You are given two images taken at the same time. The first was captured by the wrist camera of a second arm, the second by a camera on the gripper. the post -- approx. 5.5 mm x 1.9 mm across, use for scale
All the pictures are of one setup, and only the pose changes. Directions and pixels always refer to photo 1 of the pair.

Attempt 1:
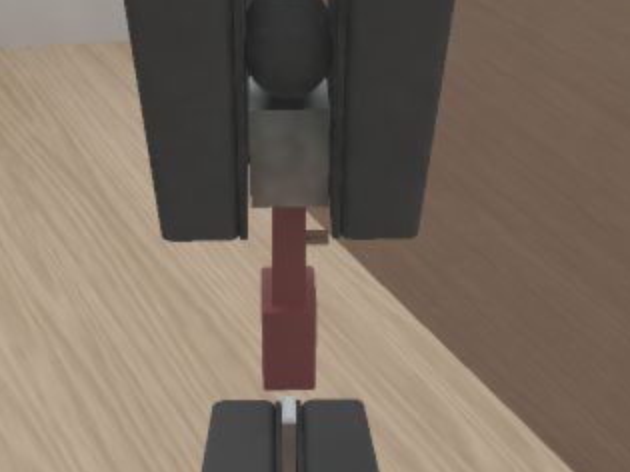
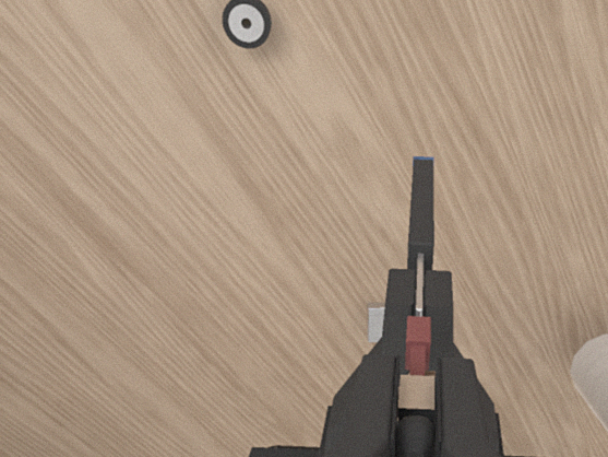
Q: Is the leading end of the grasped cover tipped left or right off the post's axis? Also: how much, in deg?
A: 0 degrees

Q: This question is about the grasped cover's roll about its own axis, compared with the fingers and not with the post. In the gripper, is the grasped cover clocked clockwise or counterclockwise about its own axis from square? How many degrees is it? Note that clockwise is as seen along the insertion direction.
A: 0 degrees

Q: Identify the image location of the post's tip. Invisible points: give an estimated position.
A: [288, 406]

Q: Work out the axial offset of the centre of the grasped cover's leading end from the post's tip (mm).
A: 7 mm

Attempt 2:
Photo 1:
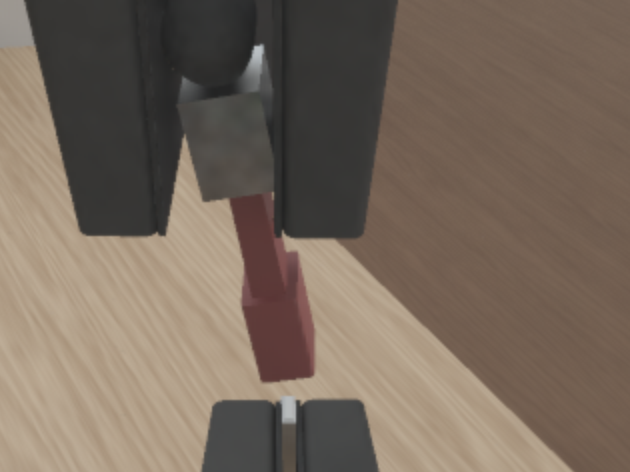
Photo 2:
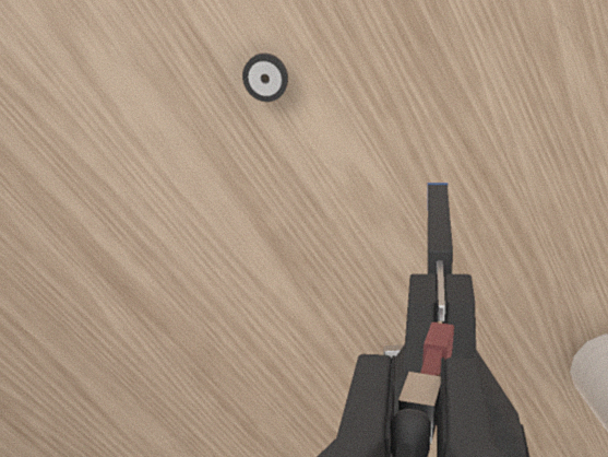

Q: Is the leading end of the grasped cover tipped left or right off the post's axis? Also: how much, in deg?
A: Right, 11 degrees

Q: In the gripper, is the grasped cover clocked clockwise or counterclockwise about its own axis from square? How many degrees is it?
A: 0 degrees

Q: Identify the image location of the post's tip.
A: [288, 406]

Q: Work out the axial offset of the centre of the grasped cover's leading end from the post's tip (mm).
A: 10 mm

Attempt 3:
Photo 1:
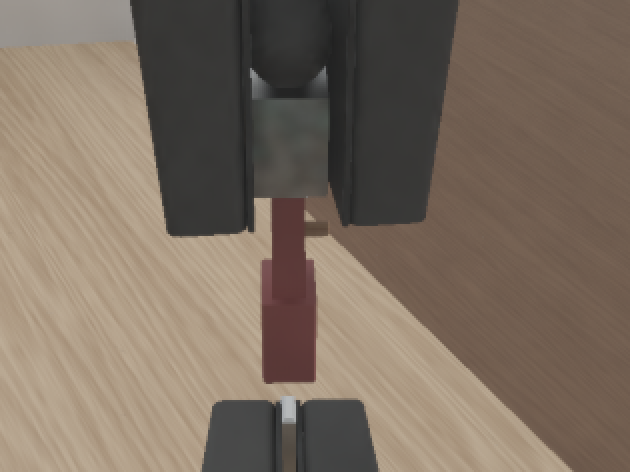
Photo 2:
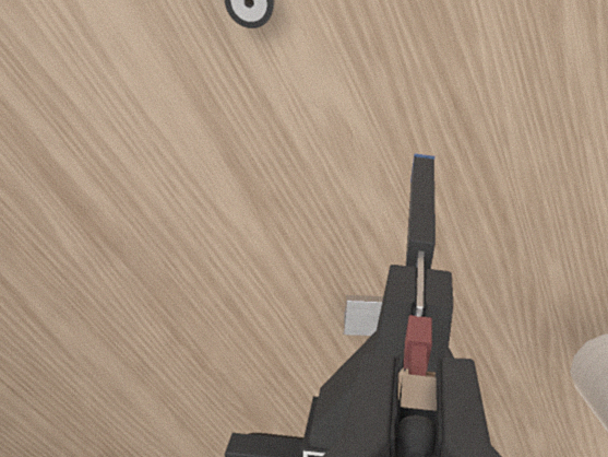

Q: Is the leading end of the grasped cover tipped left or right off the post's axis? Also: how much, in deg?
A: 0 degrees

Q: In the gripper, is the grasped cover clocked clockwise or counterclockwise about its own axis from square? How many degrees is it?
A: Clockwise, 5 degrees

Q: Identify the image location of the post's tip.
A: [288, 406]

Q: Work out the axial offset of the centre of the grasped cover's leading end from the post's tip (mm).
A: 8 mm

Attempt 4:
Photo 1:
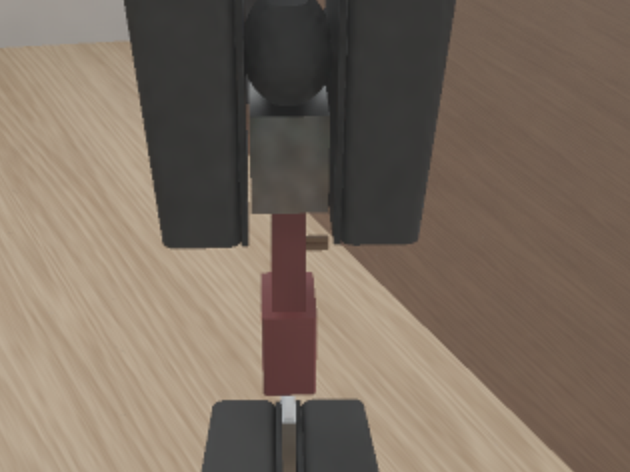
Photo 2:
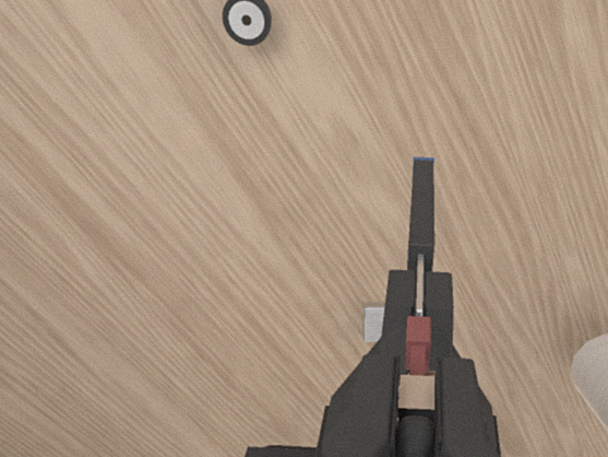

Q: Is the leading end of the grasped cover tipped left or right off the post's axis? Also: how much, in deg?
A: 0 degrees

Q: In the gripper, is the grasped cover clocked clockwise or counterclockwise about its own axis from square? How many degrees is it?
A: 0 degrees

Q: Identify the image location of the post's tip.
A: [288, 406]

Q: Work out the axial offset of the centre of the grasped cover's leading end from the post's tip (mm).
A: 6 mm

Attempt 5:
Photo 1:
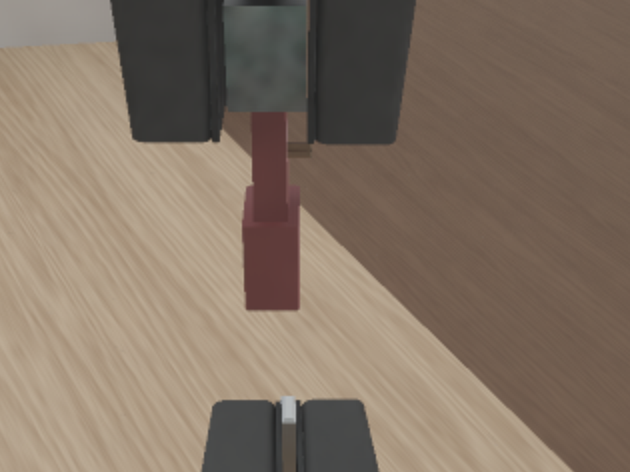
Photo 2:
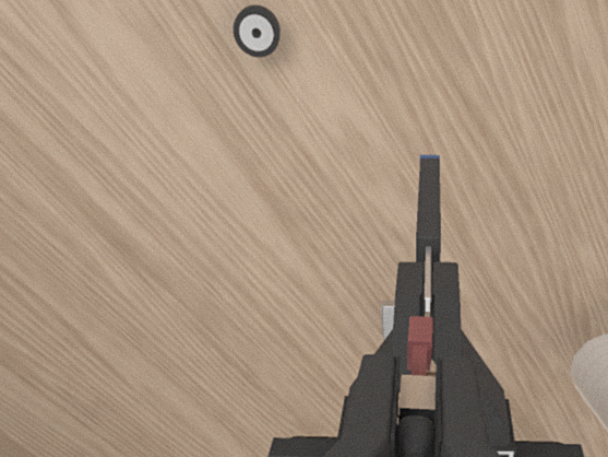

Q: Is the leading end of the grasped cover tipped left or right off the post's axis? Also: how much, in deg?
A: Right, 1 degree

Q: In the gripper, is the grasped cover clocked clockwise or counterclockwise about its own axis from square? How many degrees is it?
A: 0 degrees

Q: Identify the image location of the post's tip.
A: [288, 406]

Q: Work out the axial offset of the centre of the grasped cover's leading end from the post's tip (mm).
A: 17 mm

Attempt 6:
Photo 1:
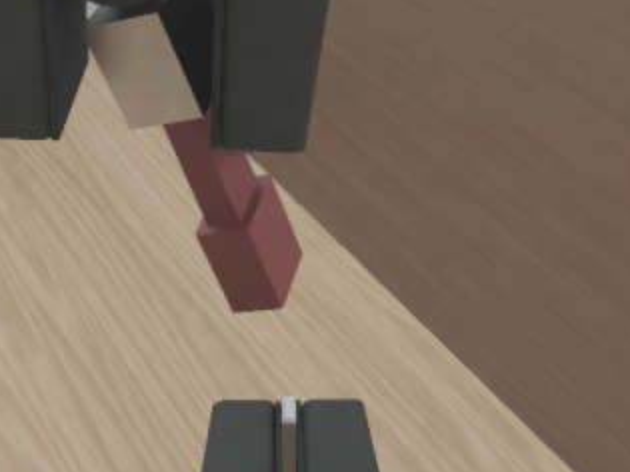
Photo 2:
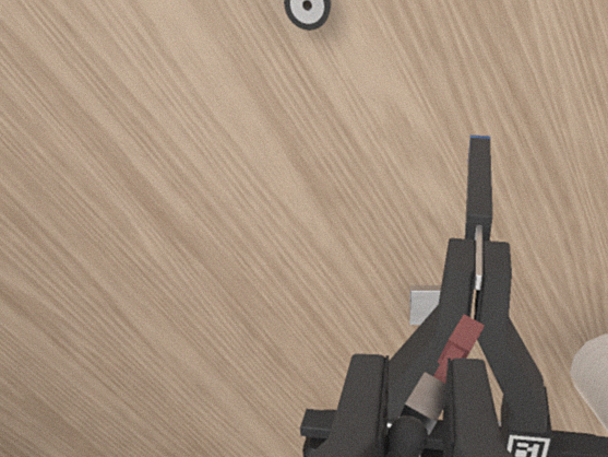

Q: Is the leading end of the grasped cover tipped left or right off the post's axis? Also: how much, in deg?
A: Right, 19 degrees

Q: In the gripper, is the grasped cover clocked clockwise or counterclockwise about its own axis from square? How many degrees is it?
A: Clockwise, 15 degrees

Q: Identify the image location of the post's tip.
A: [288, 406]

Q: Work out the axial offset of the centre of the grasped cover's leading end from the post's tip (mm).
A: 21 mm
